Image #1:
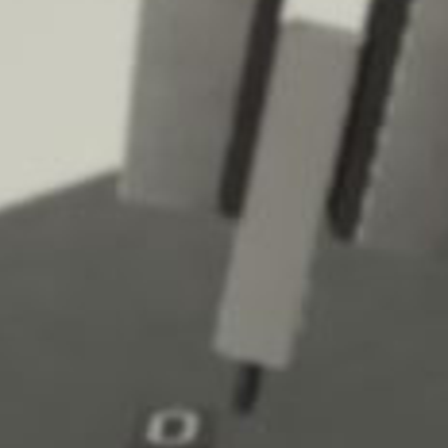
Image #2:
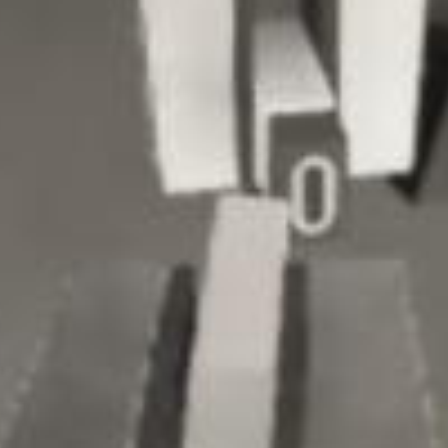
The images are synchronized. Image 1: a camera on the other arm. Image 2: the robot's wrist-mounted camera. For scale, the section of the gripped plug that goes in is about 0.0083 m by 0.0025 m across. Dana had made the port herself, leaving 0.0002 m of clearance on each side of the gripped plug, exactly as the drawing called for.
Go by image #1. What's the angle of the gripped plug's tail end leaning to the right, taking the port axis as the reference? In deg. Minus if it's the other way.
12
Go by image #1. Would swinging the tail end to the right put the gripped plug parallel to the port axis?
no
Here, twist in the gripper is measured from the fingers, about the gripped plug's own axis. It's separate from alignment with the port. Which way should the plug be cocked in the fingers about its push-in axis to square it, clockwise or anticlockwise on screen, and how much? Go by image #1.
anticlockwise, 7°
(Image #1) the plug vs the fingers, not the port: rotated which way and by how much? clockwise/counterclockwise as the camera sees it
clockwise, 7°
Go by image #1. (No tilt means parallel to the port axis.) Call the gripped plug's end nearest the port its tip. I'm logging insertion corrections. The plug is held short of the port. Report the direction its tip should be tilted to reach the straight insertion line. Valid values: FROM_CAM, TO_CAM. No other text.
TO_CAM
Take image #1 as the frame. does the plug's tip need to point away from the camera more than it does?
no
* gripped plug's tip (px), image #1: (244, 401)
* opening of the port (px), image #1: (173, 427)
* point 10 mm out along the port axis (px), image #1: (170, 340)
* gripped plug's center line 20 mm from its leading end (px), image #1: (281, 230)
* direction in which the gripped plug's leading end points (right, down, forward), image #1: [-0.21, 0.91, 0.35]
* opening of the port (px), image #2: (313, 195)
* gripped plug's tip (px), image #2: (252, 216)
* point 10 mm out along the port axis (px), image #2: (330, 241)
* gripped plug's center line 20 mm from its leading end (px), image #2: (242, 306)
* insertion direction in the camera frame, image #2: [-0.22, -0.45, 0.87]
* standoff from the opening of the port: 2.9 mm
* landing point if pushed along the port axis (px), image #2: (248, 202)
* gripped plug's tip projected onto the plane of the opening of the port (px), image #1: (245, 426)
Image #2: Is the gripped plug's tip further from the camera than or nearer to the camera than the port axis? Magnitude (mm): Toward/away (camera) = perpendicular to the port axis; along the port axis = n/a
1.9 mm nearer
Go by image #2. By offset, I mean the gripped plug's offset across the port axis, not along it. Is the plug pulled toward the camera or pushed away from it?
pulled
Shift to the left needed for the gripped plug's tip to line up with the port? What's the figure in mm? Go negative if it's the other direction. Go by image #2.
-7.7
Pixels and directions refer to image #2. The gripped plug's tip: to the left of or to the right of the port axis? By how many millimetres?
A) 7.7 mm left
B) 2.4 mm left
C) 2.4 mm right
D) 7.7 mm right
A
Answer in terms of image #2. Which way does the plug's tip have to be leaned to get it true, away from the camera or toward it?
Toward
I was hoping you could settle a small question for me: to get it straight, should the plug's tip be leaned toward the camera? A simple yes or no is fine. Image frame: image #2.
Yes
